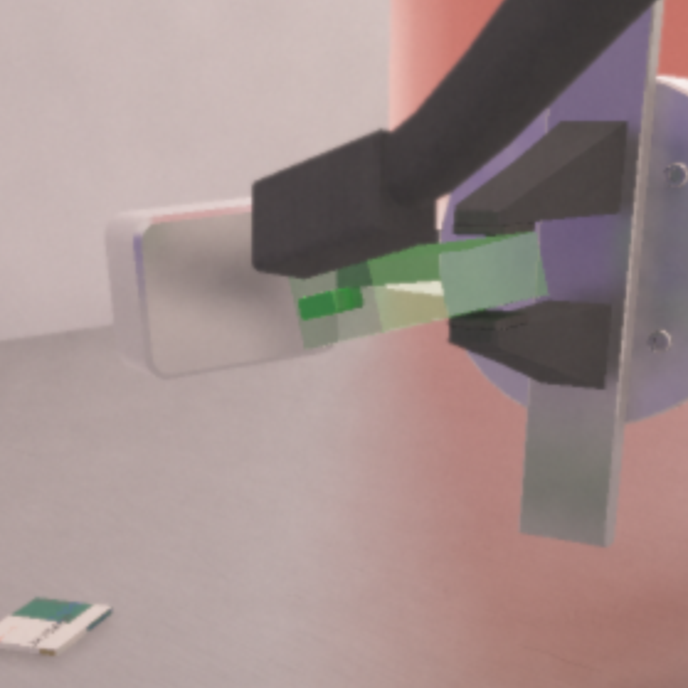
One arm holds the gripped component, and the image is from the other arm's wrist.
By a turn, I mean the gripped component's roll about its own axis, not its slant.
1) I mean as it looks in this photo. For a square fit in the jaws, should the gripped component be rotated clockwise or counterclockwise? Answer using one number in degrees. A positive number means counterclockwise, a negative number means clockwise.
-16
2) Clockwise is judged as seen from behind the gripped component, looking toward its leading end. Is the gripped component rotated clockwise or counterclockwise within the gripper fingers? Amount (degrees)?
Clockwise, 16°
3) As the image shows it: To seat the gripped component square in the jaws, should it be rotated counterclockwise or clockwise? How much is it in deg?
Clockwise, 16°
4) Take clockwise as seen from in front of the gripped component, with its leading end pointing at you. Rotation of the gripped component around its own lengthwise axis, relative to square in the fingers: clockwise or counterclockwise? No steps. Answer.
Counterclockwise
